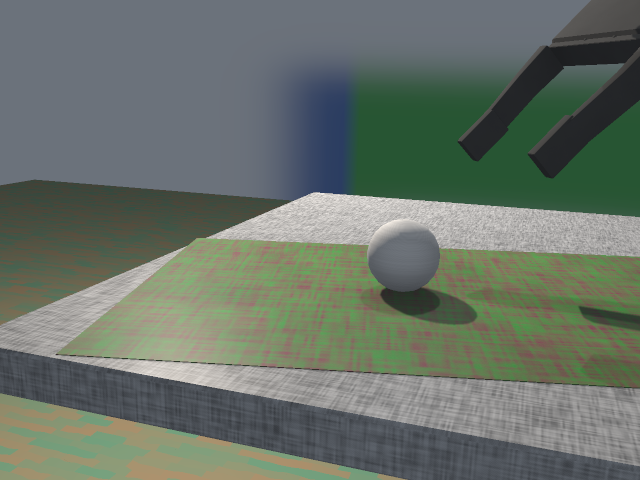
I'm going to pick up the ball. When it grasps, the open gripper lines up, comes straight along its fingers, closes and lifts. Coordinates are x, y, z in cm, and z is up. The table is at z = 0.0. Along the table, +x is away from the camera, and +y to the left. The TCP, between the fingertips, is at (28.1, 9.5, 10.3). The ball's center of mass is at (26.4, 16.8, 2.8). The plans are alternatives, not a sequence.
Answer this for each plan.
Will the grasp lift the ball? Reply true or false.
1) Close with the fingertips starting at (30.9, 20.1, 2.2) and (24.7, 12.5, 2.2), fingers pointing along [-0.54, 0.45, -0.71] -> true
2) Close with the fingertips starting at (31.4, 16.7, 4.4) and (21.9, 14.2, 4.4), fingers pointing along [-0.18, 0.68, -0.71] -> false
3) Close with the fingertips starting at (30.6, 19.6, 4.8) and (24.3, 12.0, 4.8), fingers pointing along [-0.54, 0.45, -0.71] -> false
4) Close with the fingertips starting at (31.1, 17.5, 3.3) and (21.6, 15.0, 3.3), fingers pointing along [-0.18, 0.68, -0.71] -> true
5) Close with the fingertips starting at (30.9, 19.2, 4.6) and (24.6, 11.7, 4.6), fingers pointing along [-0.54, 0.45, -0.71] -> false
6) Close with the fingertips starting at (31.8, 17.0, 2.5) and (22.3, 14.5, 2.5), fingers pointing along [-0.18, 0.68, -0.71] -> true
